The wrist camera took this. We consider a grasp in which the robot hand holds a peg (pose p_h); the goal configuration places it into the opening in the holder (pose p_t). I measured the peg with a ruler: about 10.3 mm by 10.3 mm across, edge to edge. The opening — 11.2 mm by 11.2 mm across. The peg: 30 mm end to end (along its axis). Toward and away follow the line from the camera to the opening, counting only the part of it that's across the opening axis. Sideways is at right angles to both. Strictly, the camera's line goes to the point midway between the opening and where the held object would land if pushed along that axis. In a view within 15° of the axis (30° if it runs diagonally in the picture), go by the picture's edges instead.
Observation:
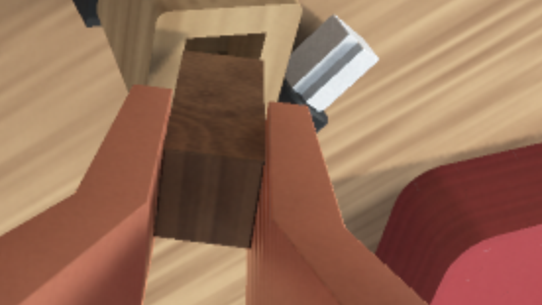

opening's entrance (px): (219, 69)
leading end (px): (218, 92)
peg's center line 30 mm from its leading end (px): (207, 199)
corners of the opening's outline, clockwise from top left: (186, 38), (266, 32), (250, 97), (174, 104)
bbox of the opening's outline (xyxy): [174, 32, 266, 104]
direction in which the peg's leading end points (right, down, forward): [0.07, -0.48, 0.88]
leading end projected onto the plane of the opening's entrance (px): (208, 70)
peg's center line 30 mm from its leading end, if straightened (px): (303, 269)
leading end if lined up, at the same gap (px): (230, 91)

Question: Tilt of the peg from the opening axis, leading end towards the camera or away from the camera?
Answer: away

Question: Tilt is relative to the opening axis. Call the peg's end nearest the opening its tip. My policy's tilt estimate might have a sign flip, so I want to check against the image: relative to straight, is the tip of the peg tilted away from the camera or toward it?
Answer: The tip is tilted away from the camera.

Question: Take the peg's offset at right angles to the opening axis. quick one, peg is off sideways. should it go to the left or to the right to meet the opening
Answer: to the right

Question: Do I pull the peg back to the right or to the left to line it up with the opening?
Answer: right

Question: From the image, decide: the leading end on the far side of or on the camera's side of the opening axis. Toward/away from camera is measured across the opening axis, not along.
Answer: camera's side

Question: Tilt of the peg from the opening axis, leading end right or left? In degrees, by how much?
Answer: right, 11°

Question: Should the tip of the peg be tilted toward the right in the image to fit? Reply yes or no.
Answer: no
